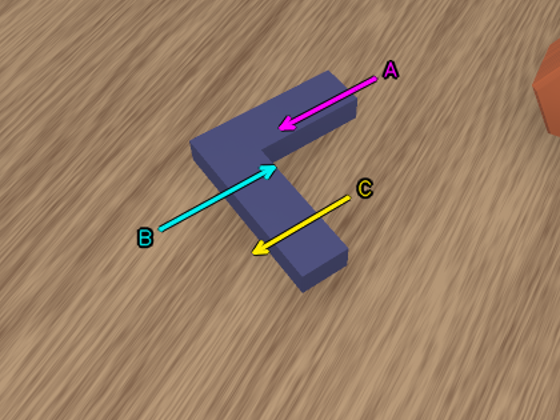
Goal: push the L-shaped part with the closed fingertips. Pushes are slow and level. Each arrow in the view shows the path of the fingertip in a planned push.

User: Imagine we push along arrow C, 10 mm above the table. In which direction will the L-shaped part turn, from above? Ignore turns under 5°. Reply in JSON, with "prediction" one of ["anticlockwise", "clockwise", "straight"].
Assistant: {"prediction": "clockwise"}

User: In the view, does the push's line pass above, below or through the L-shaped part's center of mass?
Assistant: Below it

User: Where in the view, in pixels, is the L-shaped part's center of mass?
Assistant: (278, 167)

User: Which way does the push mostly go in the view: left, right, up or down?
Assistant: left

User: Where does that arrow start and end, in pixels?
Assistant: From (348, 197) to (254, 252)
